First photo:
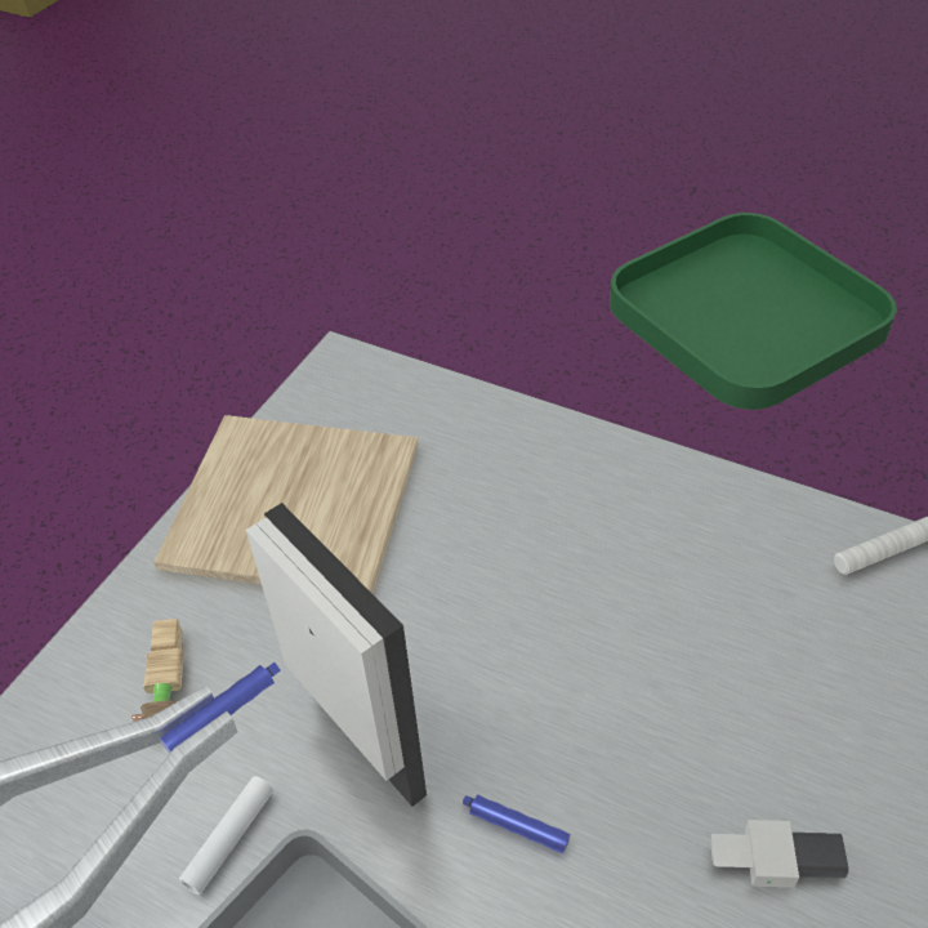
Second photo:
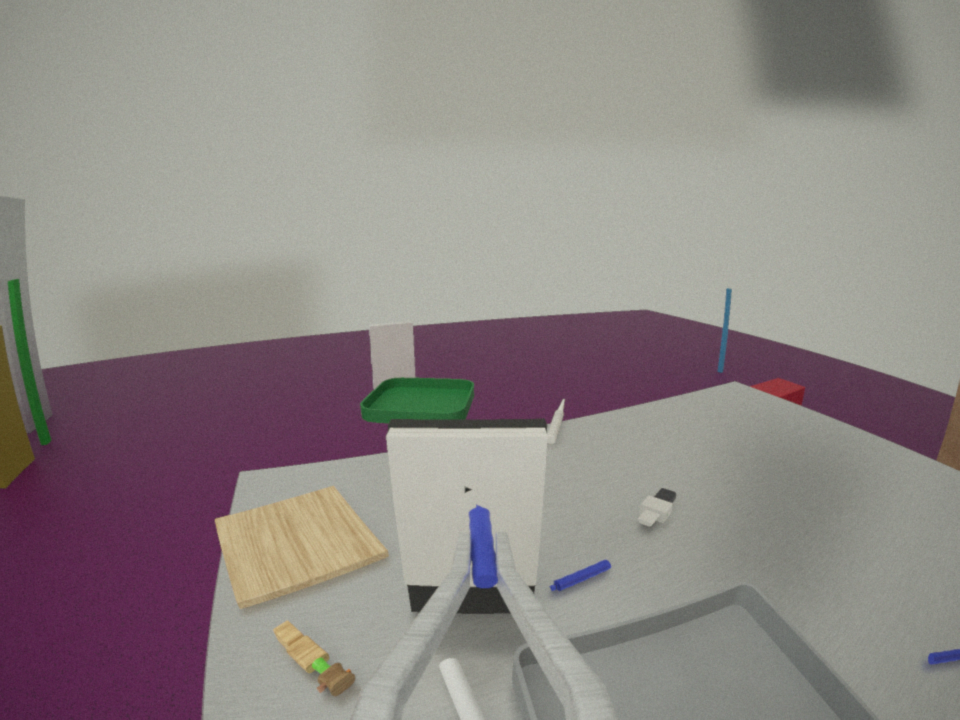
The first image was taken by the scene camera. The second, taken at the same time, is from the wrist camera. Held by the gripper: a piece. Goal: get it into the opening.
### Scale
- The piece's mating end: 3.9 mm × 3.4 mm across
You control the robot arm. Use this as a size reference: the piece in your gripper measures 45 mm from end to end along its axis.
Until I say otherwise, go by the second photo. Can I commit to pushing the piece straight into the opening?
Not yet. Swing the piece's back end 3° left, pivoting on its leading end. Shift the piece 5.3 mm left and 2.5 mm farther from the camera. Then guide it straight in.
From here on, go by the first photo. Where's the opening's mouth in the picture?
(311, 632)
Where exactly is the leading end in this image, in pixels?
(277, 666)
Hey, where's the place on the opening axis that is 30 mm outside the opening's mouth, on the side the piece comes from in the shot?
(240, 680)
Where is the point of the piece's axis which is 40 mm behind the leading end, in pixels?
(179, 738)
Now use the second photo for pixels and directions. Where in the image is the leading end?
(478, 507)
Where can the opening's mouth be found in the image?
(467, 489)
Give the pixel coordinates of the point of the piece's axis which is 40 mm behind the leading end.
(484, 571)
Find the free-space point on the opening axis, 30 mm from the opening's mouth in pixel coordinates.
(464, 530)
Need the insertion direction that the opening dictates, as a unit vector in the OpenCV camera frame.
[0.00, -0.26, 0.96]
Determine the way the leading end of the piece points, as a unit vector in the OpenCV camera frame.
[-0.05, -0.23, 0.97]
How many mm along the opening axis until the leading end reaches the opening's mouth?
17.7 mm
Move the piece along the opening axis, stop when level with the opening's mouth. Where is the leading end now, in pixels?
(479, 485)
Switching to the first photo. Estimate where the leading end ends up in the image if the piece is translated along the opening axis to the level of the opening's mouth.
(319, 637)
